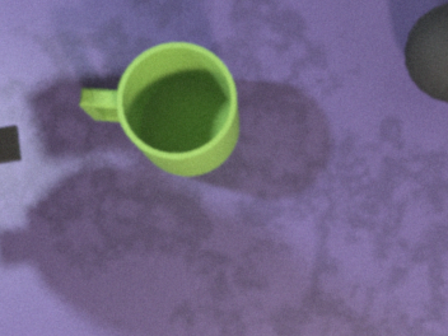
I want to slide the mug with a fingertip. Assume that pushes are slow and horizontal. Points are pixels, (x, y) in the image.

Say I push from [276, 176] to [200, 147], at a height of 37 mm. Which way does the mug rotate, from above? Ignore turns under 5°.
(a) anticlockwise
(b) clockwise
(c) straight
b
